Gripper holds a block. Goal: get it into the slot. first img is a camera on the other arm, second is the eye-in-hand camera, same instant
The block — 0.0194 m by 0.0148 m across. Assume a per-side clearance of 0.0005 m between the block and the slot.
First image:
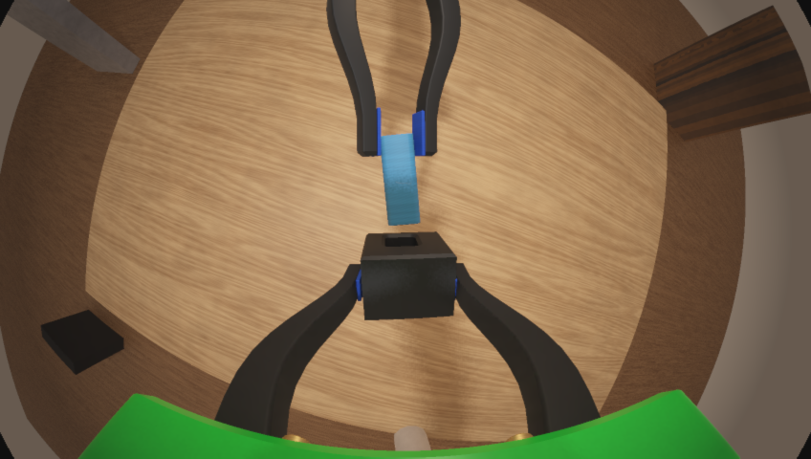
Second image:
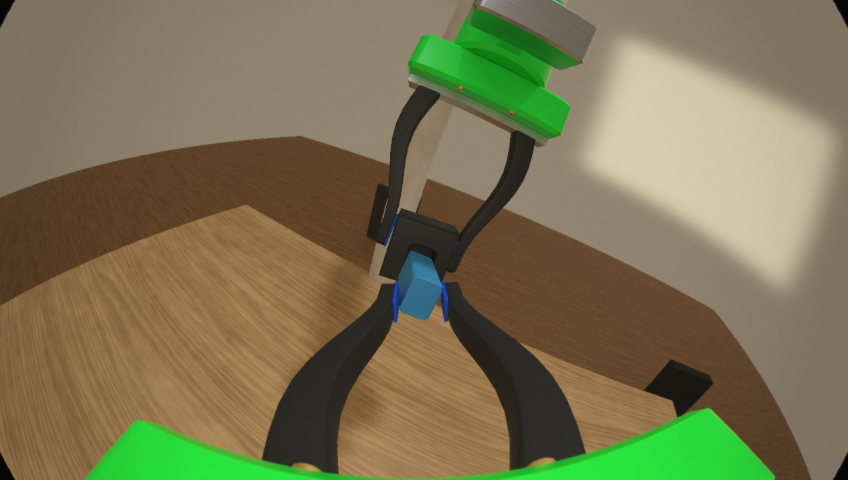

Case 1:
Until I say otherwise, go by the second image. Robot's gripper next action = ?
Swing the block's tail end 4.4° left, pivoting on its tip. Twist it 5.8° counterclockwise, as seen from its tail end. Shift the block 2.2 mm right. Then slide it straight in.
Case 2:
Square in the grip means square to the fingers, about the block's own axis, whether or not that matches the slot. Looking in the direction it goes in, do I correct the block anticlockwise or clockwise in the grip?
anticlockwise
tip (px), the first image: (404, 220)
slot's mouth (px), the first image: (401, 239)
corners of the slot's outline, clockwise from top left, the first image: (384, 234), (414, 234), (419, 244), (384, 245)
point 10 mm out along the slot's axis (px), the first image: (400, 219)
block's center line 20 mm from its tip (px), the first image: (400, 179)
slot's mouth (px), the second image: (418, 263)
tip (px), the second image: (415, 269)
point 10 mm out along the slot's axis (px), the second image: (418, 269)
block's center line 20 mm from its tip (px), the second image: (417, 282)
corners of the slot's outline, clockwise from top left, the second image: (411, 244), (436, 252), (425, 282), (401, 274)
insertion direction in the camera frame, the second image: [-0.02, -0.23, 0.97]
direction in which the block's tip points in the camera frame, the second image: [-0.10, -0.25, 0.96]
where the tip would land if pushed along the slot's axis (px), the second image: (415, 264)
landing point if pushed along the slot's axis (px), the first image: (404, 238)
